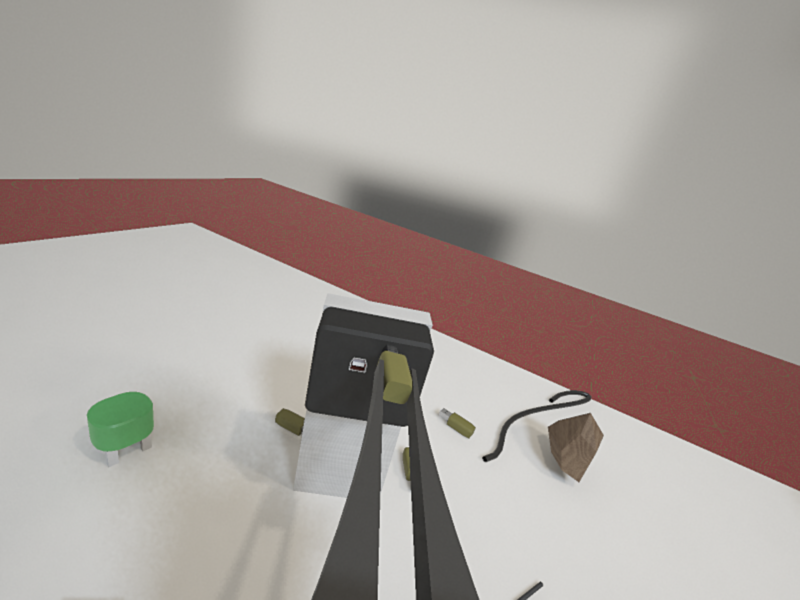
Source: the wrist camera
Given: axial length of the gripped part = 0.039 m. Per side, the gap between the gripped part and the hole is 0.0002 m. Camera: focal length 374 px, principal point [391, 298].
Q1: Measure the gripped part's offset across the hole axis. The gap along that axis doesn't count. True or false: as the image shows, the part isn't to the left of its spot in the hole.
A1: True
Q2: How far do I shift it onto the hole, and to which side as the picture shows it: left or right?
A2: 16.8 mm to the left
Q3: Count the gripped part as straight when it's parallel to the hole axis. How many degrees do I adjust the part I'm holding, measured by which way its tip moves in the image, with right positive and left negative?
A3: 4°
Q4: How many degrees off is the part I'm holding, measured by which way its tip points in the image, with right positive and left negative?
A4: -4°
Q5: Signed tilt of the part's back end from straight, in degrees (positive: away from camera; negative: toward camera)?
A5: -4°
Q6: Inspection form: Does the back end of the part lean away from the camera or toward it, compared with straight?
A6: The back end leans 4° toward the camera.
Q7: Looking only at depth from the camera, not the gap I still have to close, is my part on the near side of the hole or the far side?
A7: It's on the near side.
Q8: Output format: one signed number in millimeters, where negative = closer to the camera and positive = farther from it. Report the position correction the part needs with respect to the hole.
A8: 10.3
